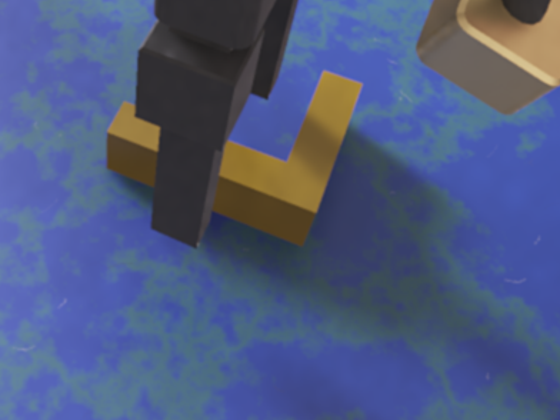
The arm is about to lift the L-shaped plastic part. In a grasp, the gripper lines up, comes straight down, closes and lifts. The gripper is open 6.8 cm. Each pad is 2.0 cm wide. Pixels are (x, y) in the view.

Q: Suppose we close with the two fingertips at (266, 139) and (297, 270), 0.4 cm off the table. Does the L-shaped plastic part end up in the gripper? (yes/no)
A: yes
